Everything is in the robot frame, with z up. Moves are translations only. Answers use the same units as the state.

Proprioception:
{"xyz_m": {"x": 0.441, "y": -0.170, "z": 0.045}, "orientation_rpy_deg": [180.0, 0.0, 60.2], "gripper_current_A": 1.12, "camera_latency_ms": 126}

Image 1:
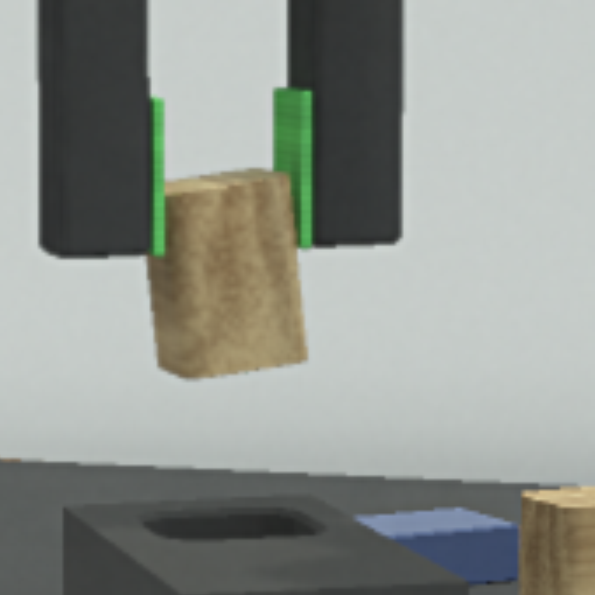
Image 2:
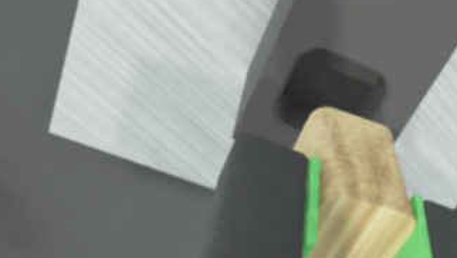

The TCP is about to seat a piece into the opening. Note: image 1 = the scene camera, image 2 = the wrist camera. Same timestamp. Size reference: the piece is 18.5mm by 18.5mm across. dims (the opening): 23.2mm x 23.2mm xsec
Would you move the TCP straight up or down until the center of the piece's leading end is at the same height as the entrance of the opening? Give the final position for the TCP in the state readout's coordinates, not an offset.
{"x": 0.441, "y": -0.170, "z": 0.021}
